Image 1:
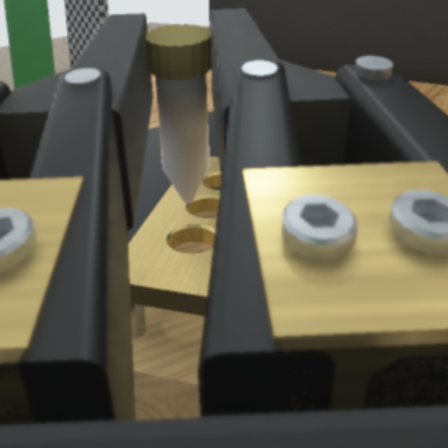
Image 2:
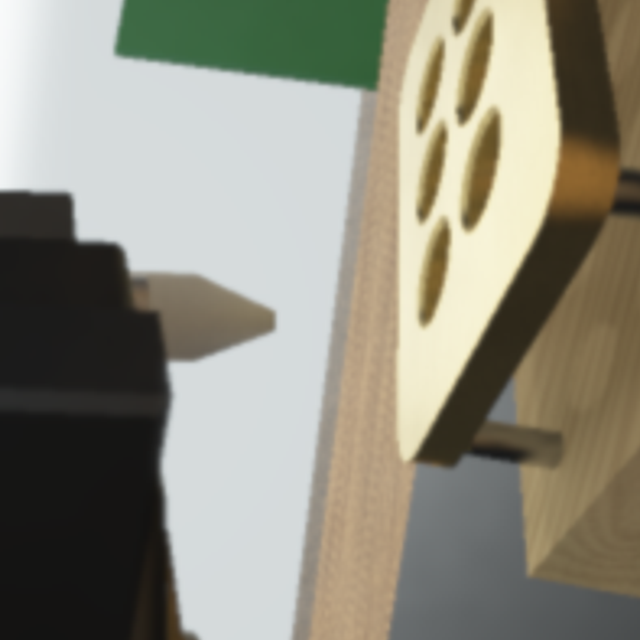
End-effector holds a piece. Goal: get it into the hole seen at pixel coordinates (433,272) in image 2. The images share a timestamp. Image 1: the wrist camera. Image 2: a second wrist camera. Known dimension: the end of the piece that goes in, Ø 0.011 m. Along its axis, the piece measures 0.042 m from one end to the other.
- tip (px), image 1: (188, 199)
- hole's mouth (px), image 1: (192, 237)
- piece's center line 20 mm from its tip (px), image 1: (183, 126)
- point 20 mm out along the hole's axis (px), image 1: (190, 172)
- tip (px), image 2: (273, 321)
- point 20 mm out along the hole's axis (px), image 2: (279, 248)
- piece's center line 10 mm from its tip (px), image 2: (192, 318)
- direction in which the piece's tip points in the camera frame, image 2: [1.00, 0.04, 0.03]
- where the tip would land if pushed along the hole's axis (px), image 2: (445, 348)
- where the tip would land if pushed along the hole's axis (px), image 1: (191, 274)

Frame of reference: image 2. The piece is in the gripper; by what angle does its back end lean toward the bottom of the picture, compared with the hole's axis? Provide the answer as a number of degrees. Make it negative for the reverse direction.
+6

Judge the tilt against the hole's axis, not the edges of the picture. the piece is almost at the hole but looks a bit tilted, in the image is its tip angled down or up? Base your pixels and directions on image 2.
its tip is angled up.

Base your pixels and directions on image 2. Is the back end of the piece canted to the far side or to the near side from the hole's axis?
near side

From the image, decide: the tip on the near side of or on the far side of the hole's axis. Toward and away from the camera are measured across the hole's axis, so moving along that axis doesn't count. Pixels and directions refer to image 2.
near side

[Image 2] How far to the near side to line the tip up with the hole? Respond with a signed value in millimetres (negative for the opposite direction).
-13.4

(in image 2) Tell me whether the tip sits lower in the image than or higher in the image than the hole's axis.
lower

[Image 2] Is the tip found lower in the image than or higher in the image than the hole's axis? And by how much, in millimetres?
9.2 mm lower

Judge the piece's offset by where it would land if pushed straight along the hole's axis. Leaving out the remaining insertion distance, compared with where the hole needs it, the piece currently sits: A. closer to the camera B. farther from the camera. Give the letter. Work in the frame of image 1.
A

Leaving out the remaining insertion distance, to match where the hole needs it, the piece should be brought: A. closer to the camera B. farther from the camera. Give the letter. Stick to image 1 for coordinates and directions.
B

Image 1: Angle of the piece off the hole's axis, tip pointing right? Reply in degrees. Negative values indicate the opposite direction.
+1
